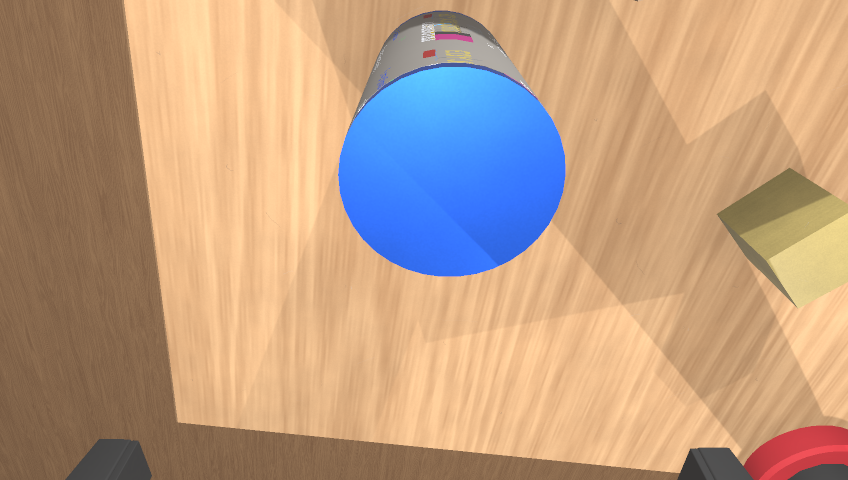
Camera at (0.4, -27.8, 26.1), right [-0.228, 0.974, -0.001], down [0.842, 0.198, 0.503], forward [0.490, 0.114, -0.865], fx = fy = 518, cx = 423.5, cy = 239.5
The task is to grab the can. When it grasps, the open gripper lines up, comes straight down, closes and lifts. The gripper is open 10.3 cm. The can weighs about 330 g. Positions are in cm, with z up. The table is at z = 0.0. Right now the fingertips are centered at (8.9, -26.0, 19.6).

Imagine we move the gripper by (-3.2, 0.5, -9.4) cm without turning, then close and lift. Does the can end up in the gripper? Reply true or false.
true

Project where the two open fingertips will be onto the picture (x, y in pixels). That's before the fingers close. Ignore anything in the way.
(296, 140) and (618, 146)

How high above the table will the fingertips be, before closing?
10.2 cm

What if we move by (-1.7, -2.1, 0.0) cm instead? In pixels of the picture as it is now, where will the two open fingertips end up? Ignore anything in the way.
(13, 373) and (615, 383)

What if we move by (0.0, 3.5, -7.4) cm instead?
(364, 275) and (682, 280)

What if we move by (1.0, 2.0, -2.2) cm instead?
(277, 416) and (701, 423)

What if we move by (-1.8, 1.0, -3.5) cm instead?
(256, 283) and (691, 291)

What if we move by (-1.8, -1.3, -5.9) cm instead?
(196, 217) and (577, 224)
